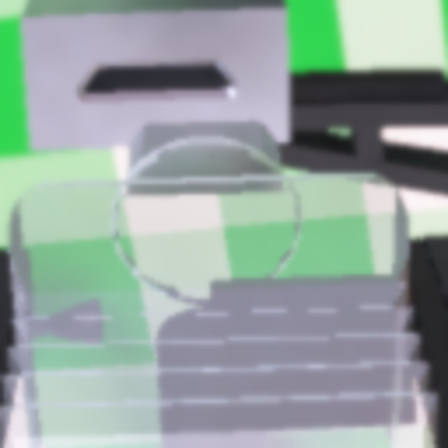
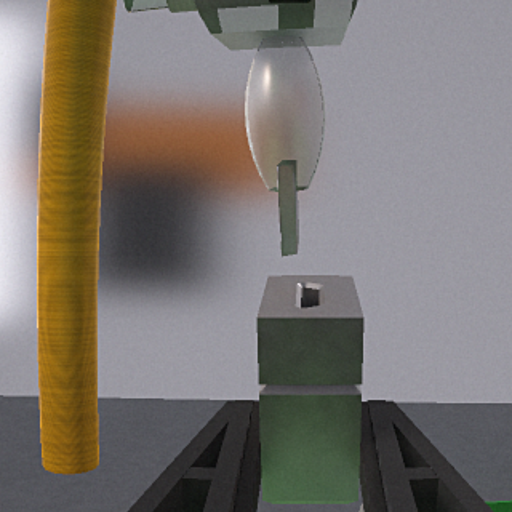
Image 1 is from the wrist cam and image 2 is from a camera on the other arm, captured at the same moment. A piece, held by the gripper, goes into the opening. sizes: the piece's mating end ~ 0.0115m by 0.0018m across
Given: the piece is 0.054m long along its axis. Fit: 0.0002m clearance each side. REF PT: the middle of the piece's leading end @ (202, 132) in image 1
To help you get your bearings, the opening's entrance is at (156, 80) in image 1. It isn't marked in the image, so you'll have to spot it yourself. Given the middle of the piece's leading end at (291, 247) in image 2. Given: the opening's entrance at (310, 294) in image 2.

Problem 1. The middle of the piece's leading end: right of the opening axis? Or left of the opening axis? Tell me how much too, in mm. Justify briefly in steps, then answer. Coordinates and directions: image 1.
Tip at (202, 132), opening at (156, 80)
Gap along the axis ≈ 6.5 mm
Pushed straight in, it lands at (201, 104)
Its miss has a component of 45.8 px right
Scale that way ≈ 12.27 px/mm
Offset = 45.8 / 12.27 = 3.7 mm
So: right, 3.7 mm
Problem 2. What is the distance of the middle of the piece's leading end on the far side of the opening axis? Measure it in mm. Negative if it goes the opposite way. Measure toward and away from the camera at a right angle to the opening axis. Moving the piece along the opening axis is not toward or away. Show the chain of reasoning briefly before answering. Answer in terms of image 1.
Image 1: tip at (202, 132), opening at (156, 80)
Image 2: tip at (291, 247), opening at (310, 294)
Let g be the gap along the axis, d the offset away from image 1's camera, and s the offset to the right in image 1
s ≈ 3.7 mm
In image 1 it looks 3.8 mm out along the axis: 0.31 g + 0.95 d - 0.05 s = 3.8
In image 2 it looks 5.5 mm out along the axis: 0.97 g + 0.01 d - 0.24 s = 5.5
Solving: g = 6.6 mm, d = 2.1 mm
So: 2.1
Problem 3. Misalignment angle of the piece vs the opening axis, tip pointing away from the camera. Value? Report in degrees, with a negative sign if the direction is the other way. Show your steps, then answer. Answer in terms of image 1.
If it were straight, the piece would be seen about 20° from end-on
It's seen about 22° from end-on
Its back end leans 22 - 20 = 2° away from the camera, so its tip points toward the camera
So: -2
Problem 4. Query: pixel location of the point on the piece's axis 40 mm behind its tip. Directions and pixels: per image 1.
(214, 409)
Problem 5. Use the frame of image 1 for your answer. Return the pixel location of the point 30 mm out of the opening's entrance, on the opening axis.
(147, 228)
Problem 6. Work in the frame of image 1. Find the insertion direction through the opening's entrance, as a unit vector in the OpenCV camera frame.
[-0.03, -0.41, 0.91]
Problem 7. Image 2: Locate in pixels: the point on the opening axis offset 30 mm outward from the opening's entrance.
(310, 47)
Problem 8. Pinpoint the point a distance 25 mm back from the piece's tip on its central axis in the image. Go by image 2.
(282, 31)
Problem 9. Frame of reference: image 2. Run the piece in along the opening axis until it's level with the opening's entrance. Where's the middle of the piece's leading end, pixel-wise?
(291, 301)
